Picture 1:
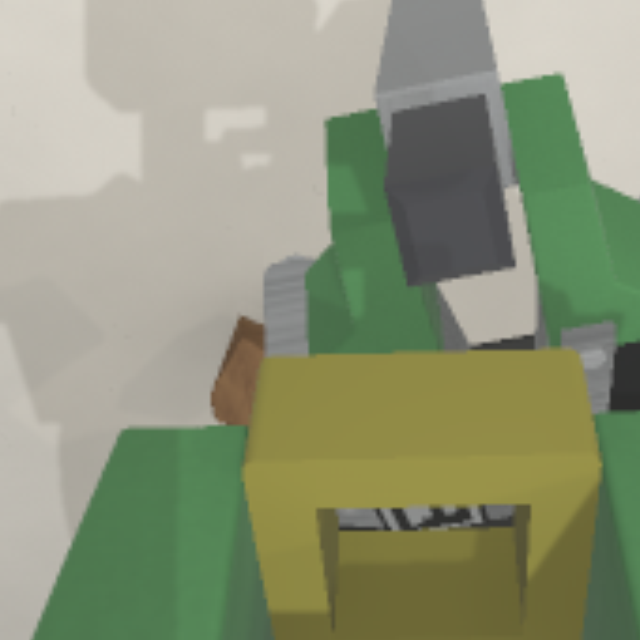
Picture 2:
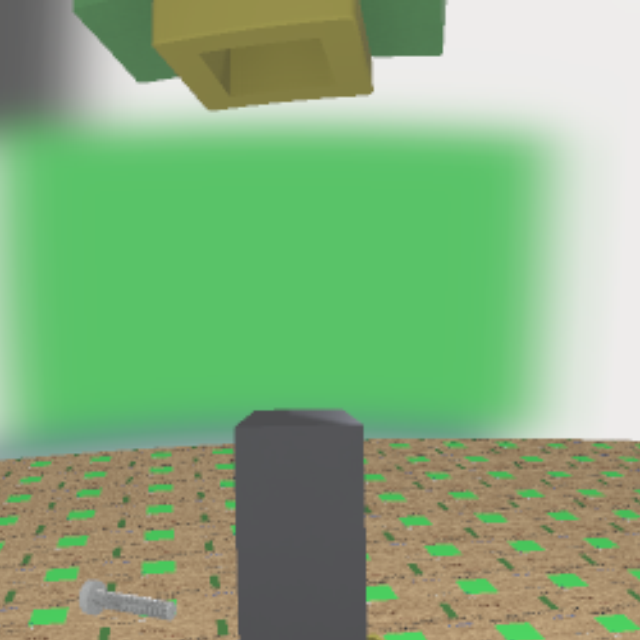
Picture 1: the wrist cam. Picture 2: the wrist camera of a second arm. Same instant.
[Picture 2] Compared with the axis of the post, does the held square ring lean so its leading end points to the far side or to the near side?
far side

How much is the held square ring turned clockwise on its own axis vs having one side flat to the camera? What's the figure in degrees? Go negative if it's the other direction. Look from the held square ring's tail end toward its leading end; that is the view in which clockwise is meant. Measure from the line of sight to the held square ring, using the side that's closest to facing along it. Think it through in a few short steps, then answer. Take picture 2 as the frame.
Across its leading end, its midline runs from (181, 81) to (365, 60)
Square to the camera, that would run from (176, 74) to (365, 68)
So it's rolled about 12° clockwise
=> 12

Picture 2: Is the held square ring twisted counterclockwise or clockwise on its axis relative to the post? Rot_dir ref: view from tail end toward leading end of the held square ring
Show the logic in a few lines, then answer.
Across its leading end, its midline runs from (181, 81) to (365, 60)
Matched to the post, that would run from (177, 75) to (365, 67)
So it's rolled about 10° clockwise
=> clockwise

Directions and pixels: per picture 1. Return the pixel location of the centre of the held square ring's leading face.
(424, 467)

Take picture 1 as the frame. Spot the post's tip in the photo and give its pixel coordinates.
(451, 234)

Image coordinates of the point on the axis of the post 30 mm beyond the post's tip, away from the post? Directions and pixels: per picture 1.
(457, 408)

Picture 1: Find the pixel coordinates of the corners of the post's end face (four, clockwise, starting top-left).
(404, 205), (482, 190), (497, 262), (420, 276)

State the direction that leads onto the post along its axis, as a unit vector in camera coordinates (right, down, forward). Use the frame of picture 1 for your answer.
[-0.01, -0.47, 0.88]

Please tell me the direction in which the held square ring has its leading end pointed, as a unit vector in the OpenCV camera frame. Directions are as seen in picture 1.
[-0.03, -0.60, 0.80]

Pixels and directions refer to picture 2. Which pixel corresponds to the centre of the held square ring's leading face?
(271, 69)

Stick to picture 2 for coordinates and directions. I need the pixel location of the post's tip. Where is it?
(298, 416)

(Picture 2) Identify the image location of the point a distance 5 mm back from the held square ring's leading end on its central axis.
(270, 28)

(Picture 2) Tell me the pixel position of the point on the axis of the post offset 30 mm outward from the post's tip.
(294, 120)

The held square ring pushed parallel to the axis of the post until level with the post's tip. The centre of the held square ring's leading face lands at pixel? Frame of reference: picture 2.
(273, 417)

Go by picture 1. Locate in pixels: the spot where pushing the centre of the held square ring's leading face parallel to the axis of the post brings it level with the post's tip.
(427, 236)
